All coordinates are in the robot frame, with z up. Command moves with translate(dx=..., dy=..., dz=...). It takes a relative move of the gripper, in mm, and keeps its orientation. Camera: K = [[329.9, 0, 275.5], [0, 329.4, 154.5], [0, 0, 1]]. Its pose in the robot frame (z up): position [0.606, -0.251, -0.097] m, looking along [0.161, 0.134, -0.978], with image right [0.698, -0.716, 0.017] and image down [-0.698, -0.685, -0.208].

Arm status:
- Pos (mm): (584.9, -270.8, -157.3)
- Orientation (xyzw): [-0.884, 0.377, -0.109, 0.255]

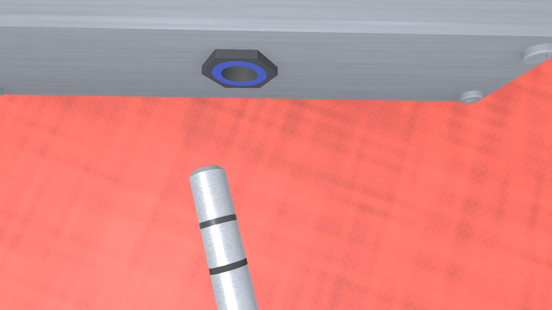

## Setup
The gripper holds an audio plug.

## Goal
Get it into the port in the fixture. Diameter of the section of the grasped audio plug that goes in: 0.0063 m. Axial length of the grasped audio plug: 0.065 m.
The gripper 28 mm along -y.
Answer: translate(dx=0.0, dy=-28.0, dz=0.0)

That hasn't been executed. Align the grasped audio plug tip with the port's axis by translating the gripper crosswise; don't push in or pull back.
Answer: translate(dx=3.7, dy=-3.8, dz=0.0)
